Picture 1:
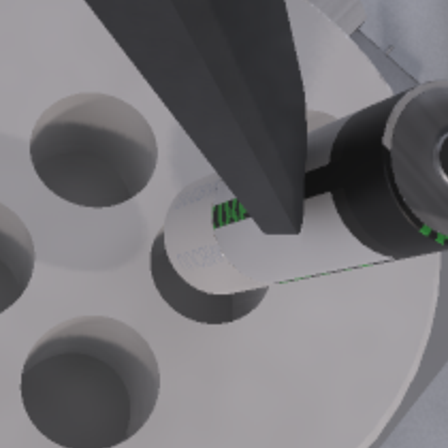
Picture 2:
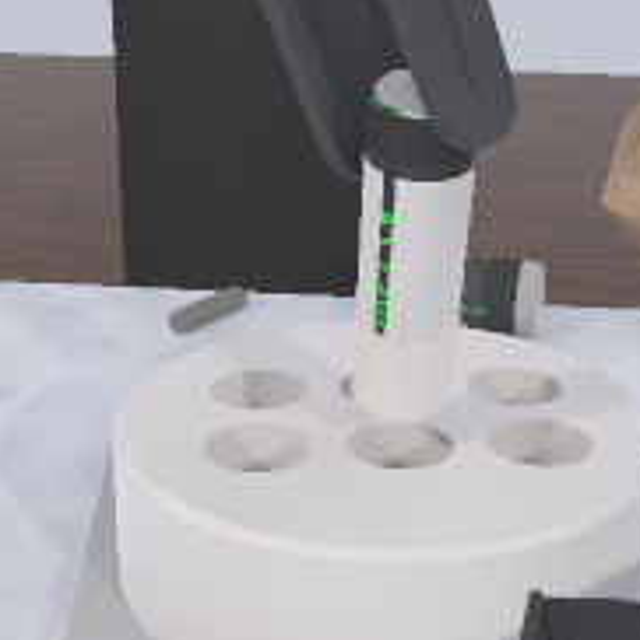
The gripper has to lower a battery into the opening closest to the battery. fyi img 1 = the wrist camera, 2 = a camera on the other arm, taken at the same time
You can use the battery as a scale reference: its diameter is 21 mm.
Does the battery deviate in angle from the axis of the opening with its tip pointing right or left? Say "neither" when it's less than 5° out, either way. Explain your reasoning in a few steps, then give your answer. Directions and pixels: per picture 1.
Tip at [219, 235]
50 mm back along its center line: [369, 188]
If it were straight, that would be at [306, 122]
The difference has a component of 69.4 px right
At about 6.94 px/mm, that's 69.4 / 6.94 = 10.0 mm
Its upper end leans asin(10.0 / 50) = 12° that way, so its tip points left
So: left
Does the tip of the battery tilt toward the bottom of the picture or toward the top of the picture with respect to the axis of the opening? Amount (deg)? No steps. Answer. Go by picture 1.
up, 9°
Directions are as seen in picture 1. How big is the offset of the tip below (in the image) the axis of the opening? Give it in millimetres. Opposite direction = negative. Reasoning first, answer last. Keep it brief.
Tip at [219, 235], opening at [212, 263]
Gap along the axis ≈ 11.8 mm
Pushed straight in, it lands at [204, 254]
Its miss has a component of 7.3 px toward the top of the picture
Scale that way ≈ 5.15 px/mm
Offset = 7.3 / 5.15 = 1.4 mm
So: -1.4
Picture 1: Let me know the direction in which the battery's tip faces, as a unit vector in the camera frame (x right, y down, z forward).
[-0.55, 0.19, 0.81]
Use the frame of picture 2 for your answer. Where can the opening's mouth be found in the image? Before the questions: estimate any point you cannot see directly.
[400, 444]
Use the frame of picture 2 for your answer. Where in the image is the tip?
[401, 390]
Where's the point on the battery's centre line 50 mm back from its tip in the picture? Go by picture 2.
[418, 186]
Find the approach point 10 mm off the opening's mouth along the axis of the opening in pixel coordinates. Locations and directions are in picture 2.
[402, 402]
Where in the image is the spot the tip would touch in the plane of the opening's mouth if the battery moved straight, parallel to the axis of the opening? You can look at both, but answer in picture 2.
[399, 439]
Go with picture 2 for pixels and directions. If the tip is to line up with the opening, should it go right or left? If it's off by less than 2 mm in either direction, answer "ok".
ok
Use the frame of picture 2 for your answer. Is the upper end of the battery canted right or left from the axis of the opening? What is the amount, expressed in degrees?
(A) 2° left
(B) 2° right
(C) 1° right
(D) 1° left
B
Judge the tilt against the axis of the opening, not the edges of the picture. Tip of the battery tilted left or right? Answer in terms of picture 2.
Left
